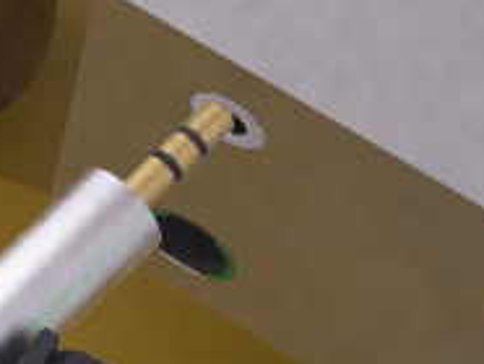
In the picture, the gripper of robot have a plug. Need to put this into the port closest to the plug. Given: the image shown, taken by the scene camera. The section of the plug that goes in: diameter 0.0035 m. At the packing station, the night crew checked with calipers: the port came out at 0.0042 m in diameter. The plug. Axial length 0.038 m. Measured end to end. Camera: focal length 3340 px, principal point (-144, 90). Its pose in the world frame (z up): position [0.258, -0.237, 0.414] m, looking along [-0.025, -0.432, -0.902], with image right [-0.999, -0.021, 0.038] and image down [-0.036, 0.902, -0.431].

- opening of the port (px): (227, 120)
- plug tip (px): (223, 110)
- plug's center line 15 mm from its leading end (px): (115, 214)
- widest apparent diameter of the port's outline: 44 px
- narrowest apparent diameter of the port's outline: 19 px
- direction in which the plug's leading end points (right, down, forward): [0.70, -0.64, 0.32]
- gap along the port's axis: 2.8 mm
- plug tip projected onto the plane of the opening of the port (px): (238, 88)
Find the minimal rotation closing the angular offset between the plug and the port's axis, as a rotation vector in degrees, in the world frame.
[1, 0, 12]
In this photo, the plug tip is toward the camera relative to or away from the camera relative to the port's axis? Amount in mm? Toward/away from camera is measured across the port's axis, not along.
toward, 7.2 mm
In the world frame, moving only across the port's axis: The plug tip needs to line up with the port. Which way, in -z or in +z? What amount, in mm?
-z, 7.3 mm
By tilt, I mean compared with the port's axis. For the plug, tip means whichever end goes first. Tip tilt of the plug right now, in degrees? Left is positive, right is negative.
-11°
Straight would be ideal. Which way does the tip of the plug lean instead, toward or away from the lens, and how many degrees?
Toward the lens, 2°
